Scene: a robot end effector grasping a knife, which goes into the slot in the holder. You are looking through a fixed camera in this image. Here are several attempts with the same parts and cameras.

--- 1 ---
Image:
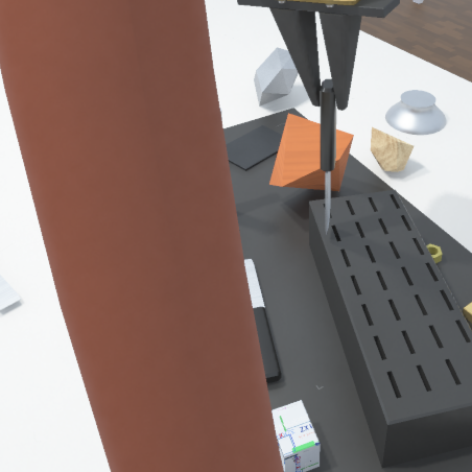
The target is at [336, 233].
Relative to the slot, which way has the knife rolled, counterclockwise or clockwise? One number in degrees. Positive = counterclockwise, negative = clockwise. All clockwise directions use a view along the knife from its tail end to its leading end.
-20.4

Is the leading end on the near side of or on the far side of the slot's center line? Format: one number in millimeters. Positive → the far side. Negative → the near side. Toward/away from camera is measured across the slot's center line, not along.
-0.6
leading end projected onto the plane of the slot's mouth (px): [327, 233]

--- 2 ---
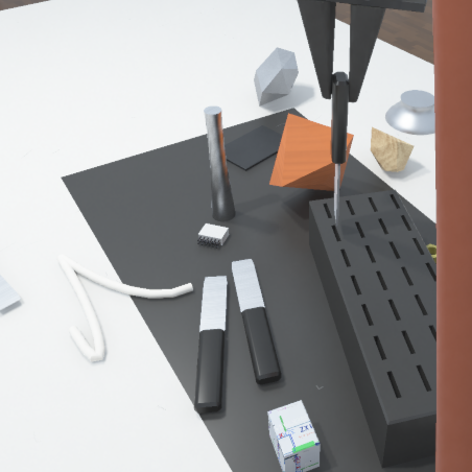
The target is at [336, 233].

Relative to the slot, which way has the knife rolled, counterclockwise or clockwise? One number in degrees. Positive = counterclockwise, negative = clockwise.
-9.0

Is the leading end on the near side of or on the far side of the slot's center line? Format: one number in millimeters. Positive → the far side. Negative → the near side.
4.9
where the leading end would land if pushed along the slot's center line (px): [335, 229]

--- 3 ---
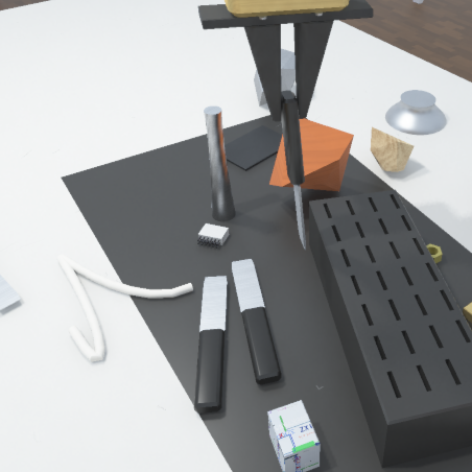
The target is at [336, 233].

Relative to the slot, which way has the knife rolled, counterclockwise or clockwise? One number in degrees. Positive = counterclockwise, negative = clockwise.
1.4

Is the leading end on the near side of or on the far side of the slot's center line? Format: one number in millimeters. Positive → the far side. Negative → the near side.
-15.2
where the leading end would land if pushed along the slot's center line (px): [302, 245]

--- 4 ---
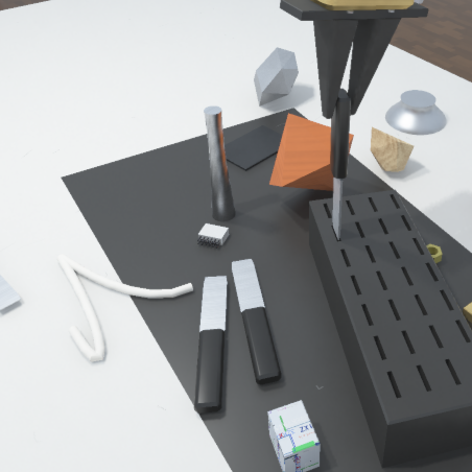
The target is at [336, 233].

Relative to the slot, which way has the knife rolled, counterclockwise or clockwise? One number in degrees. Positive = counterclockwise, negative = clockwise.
0.0

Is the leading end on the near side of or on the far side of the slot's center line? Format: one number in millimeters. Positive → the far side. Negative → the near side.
-0.2
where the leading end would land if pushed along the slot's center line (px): [336, 233]

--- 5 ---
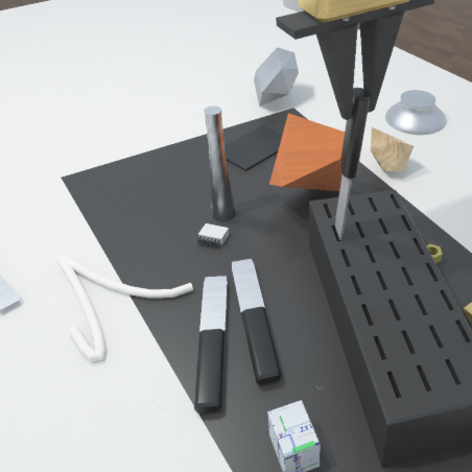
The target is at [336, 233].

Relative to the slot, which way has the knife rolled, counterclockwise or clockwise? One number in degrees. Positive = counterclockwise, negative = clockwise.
-0.7

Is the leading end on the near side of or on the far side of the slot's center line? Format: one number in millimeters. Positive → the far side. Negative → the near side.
-1.1
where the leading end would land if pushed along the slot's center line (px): [338, 234]

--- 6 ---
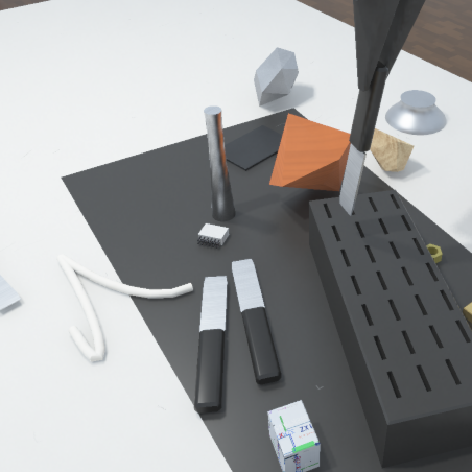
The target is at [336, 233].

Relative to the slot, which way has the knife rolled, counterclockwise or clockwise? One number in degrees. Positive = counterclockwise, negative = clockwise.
15.0

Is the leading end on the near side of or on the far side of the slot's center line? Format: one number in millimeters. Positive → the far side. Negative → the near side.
1.8
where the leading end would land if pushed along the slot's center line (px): [344, 232]

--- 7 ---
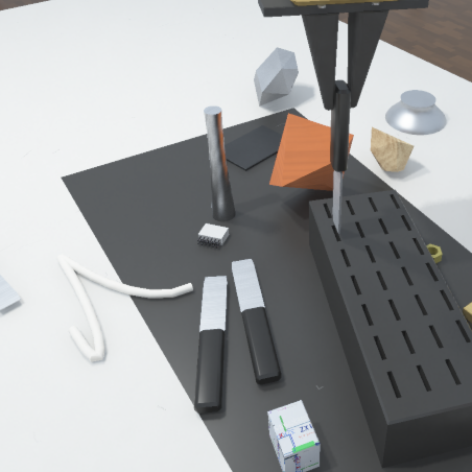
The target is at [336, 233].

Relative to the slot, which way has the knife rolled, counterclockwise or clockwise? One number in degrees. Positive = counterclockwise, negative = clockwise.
0.0

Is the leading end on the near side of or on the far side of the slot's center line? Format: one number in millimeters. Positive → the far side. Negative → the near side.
0.0
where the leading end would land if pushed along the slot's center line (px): [336, 233]

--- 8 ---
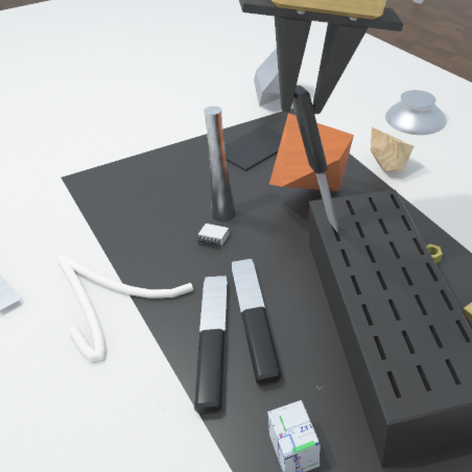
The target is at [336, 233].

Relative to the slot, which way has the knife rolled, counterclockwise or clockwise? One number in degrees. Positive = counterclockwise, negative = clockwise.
10.5

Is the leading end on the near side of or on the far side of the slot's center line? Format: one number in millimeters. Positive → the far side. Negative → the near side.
5.0
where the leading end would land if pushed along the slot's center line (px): [334, 229]
